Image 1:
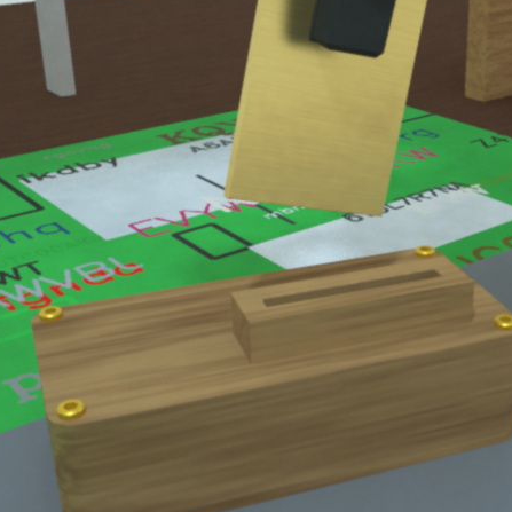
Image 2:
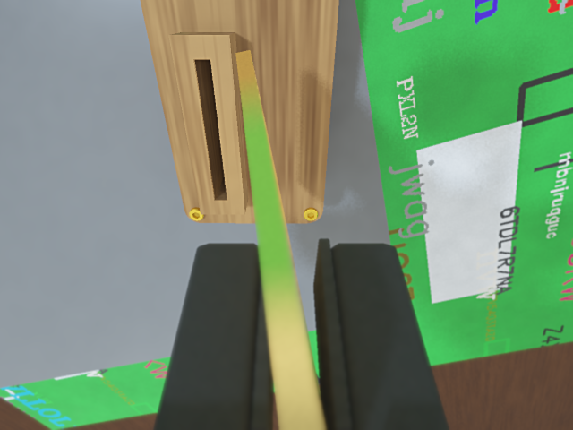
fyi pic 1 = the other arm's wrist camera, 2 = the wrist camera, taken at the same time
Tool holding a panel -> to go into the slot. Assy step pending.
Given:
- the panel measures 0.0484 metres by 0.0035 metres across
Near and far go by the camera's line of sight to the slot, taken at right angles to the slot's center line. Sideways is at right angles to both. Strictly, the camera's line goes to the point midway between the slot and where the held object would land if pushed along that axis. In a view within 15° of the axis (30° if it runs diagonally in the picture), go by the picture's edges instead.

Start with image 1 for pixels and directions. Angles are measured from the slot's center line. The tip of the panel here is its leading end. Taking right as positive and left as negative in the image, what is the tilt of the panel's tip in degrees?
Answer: -12°

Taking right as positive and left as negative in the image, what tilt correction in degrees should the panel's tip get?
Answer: 12°

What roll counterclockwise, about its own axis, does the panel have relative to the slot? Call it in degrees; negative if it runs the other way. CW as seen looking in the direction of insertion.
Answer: 9

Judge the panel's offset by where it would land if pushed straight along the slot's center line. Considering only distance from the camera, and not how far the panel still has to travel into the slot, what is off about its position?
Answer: It is too far from the camera

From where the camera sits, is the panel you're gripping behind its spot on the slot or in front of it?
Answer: Behind

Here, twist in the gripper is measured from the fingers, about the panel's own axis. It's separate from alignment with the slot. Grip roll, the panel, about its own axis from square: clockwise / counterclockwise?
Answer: counterclockwise

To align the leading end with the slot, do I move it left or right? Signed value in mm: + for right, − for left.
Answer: 12.6

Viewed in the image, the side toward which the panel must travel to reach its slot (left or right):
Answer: Right

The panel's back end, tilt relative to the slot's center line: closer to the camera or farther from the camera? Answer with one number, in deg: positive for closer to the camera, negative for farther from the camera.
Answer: -14

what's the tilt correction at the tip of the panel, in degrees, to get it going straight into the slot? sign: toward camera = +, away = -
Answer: -14°
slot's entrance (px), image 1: [353, 286]
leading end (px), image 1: [306, 207]
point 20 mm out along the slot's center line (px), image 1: [353, 217]
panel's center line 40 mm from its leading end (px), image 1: [334, 61]
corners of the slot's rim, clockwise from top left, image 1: [261, 298], [434, 268], [441, 275], [266, 306]
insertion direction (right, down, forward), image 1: [0.00, 0.91, 0.41]
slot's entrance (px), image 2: [212, 138]
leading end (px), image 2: [262, 136]
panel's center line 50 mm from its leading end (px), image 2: [289, 292]
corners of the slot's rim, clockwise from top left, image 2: [194, 59], [210, 59], [227, 200], [214, 200]
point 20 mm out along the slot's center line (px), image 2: [199, 162]
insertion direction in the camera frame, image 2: [0.00, -0.55, 0.84]
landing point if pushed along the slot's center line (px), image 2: [265, 119]
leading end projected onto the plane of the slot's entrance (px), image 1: [307, 263]

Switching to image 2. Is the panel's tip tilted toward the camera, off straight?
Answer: Yes.
